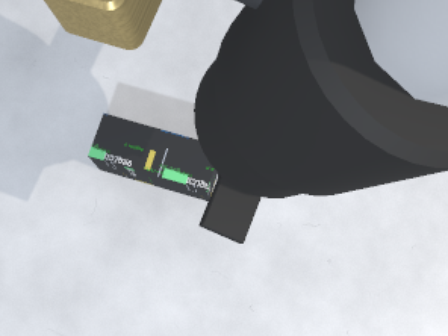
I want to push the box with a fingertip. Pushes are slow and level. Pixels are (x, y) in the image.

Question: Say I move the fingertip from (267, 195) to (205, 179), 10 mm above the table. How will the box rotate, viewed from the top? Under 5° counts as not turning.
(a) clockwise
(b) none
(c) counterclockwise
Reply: b
